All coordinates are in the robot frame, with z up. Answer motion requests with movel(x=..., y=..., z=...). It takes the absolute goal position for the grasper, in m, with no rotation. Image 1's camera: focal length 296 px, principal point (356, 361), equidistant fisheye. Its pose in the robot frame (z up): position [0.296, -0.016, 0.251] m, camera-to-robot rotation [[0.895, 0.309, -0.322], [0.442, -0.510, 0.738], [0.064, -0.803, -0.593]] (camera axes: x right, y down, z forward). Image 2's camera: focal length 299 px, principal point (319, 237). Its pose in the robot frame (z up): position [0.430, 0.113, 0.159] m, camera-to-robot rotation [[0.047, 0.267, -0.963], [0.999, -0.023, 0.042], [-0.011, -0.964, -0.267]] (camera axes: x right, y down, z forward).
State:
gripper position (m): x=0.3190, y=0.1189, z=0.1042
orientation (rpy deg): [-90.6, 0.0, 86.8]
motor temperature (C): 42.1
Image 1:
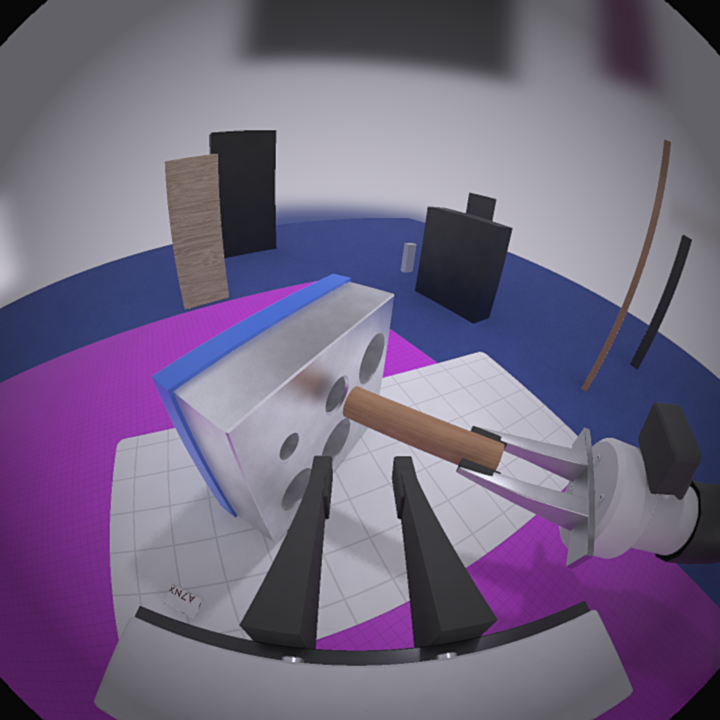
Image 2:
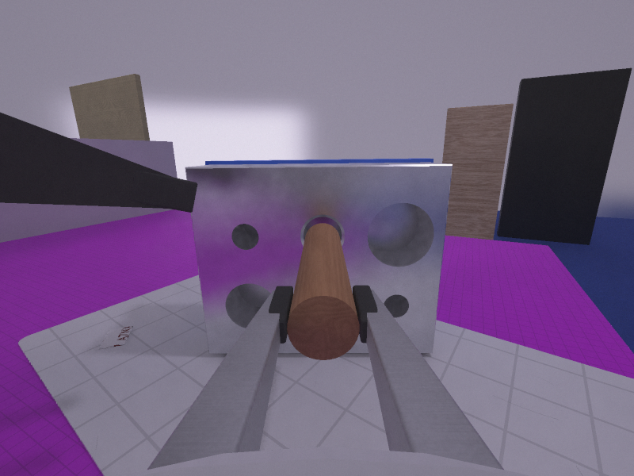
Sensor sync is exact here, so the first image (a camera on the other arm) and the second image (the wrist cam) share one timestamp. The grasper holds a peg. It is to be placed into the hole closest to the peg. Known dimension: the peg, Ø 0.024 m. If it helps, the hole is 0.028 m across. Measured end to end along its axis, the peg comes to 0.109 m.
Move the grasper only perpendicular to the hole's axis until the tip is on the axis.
movel(x=0.3190, y=0.1190, z=0.1037)
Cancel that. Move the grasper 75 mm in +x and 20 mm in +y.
movel(x=0.3940, y=0.1389, z=0.1042)
